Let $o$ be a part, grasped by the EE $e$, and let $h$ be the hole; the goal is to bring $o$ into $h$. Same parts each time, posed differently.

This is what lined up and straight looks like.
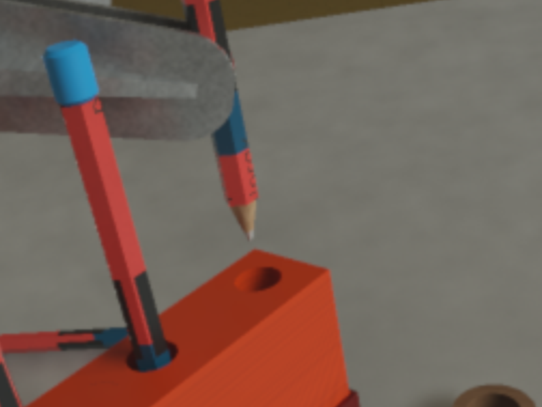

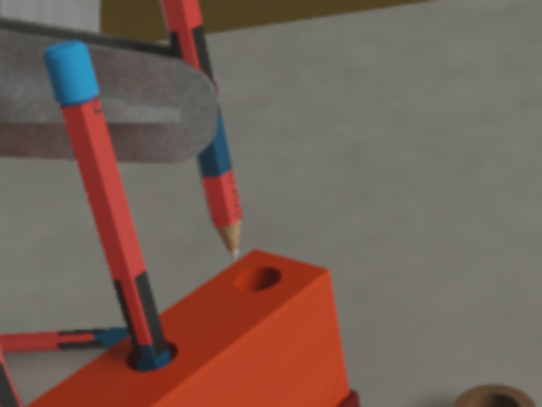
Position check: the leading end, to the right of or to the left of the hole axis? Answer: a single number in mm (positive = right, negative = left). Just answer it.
-4.6
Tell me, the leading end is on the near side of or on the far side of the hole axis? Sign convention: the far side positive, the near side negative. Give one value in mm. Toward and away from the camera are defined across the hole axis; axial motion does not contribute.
2.1
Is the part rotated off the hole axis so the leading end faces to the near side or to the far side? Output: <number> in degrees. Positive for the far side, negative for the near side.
0
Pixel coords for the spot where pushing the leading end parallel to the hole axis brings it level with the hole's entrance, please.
[239, 278]
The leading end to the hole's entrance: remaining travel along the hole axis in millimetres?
5.8 mm

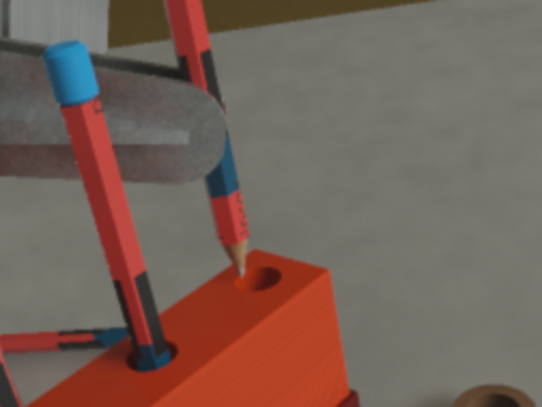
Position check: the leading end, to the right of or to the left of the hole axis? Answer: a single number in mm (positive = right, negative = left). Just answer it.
-3.9
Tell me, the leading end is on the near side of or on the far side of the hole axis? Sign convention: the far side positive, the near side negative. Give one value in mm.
3.0
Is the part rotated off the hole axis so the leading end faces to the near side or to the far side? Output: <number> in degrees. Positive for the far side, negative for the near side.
0
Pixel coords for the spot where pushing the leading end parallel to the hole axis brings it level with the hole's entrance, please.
[241, 276]
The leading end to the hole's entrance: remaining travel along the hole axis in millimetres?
0.2 mm

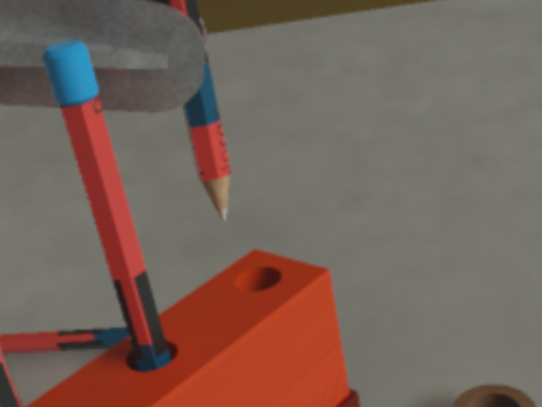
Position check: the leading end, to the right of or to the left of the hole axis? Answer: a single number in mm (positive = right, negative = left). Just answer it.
-5.1
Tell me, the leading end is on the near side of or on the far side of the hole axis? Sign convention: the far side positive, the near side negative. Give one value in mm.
1.1
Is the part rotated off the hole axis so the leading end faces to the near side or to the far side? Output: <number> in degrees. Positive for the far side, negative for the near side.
-9
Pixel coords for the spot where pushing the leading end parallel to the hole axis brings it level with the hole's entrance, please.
[237, 281]
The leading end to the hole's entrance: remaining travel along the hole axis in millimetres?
17.1 mm

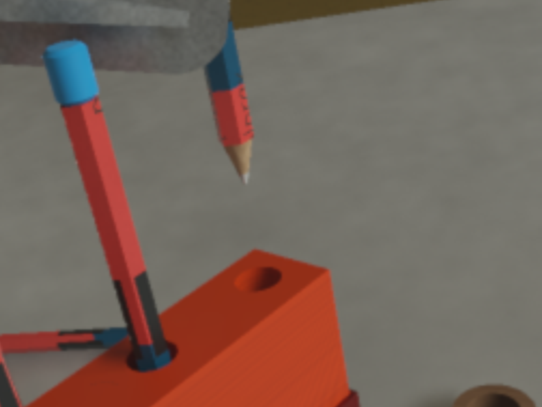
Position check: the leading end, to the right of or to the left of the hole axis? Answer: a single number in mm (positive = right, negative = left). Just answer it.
1.6
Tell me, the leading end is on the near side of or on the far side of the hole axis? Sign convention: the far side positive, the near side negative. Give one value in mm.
-1.1
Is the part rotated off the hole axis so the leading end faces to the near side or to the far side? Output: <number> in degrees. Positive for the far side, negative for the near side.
0
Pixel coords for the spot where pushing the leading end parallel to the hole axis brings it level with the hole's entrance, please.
[265, 279]
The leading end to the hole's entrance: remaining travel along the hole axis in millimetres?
26.1 mm

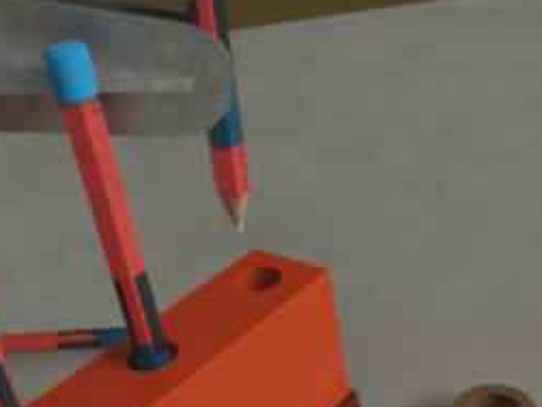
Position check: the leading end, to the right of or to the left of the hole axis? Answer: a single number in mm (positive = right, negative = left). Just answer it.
-2.1
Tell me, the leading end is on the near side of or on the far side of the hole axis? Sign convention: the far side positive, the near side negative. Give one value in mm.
-2.6
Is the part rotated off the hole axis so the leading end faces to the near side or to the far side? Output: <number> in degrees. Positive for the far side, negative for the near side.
5
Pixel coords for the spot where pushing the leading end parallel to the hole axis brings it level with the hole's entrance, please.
[250, 286]
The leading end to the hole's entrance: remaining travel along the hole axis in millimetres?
14.8 mm

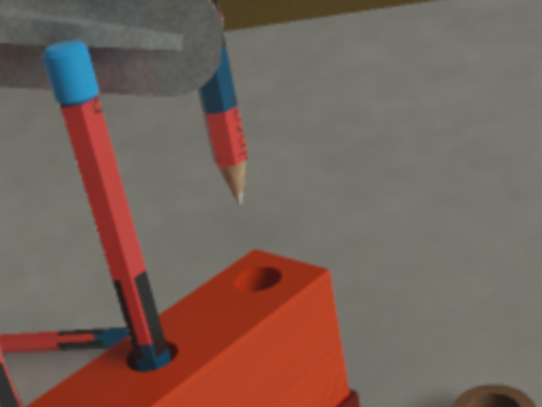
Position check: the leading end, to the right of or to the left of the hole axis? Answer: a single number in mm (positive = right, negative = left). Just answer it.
-0.6
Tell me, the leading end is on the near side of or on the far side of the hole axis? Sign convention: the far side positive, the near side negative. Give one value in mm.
-1.3
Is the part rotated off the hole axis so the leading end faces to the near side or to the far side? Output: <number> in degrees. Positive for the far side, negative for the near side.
0
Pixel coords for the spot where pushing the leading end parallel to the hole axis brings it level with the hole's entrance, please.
[256, 282]
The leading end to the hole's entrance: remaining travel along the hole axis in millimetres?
21.6 mm

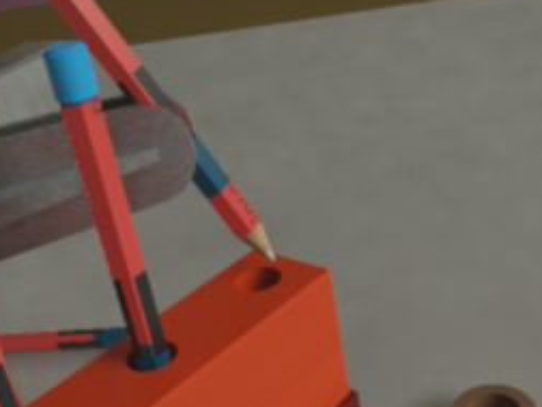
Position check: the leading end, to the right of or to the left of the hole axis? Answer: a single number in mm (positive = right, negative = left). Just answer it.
4.5
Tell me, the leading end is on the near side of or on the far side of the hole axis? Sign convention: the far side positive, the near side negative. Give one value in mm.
3.4
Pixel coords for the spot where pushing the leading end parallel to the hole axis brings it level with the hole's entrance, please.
[274, 268]
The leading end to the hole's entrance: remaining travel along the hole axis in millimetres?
2.5 mm
